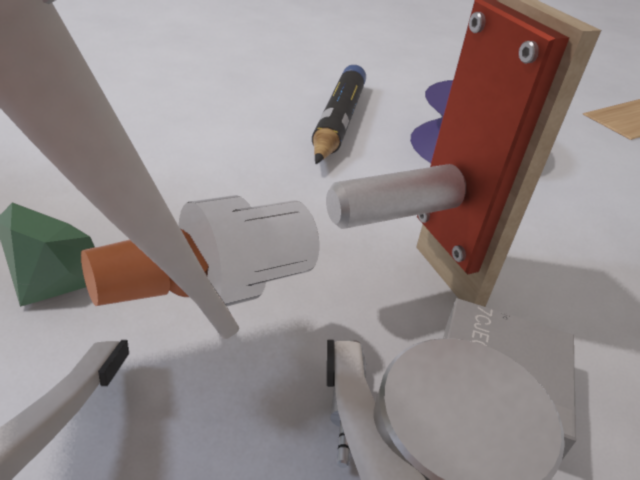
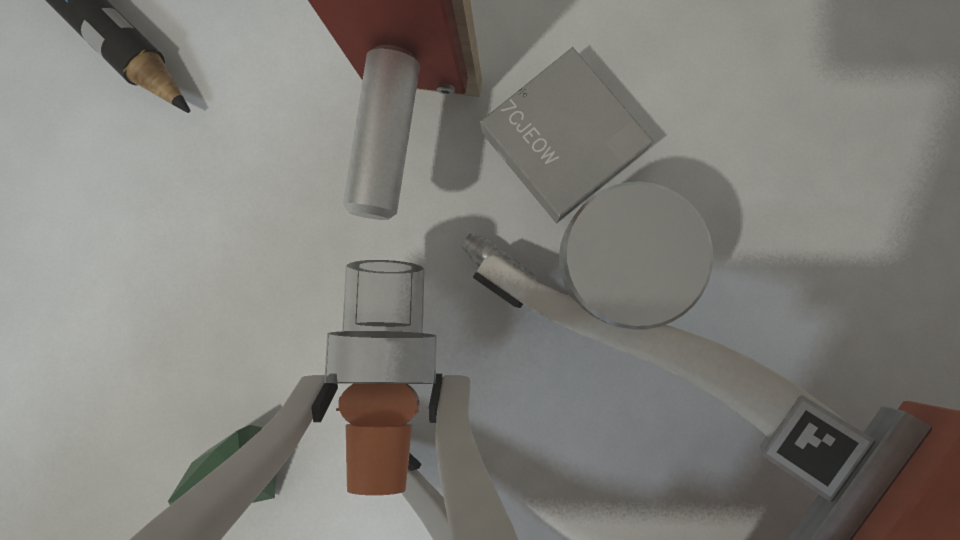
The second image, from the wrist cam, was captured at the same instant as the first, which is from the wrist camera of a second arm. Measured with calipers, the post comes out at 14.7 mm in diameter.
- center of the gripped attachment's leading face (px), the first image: (299, 236)
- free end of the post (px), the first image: (333, 206)
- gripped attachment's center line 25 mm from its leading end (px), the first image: (220, 252)
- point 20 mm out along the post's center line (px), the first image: (271, 217)
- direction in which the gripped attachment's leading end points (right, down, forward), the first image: [0.83, -0.17, 0.53]
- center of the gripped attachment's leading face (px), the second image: (385, 267)
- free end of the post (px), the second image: (368, 216)
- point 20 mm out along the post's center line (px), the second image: (357, 289)
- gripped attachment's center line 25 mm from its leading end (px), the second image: (381, 358)
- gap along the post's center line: 12.9 mm
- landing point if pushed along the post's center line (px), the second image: (392, 221)
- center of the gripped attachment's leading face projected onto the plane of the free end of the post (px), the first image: (339, 228)

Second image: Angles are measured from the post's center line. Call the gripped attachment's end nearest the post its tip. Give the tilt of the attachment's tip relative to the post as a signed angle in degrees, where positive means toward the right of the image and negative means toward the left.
-6.2°

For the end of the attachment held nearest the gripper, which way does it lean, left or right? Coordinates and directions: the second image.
right

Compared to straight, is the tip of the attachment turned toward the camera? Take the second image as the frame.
No

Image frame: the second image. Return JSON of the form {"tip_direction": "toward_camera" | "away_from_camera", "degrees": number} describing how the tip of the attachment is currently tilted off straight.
{"tip_direction": "away_from_camera", "degrees": 8.6}

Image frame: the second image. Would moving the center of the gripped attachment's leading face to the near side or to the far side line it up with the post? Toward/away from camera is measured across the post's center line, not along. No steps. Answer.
near side

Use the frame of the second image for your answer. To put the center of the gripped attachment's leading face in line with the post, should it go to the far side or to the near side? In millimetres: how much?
2.8 mm to the near side

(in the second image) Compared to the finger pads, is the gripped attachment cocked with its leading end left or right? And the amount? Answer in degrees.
0.5 degrees right

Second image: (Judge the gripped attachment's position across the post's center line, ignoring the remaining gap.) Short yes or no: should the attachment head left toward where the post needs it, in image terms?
Yes
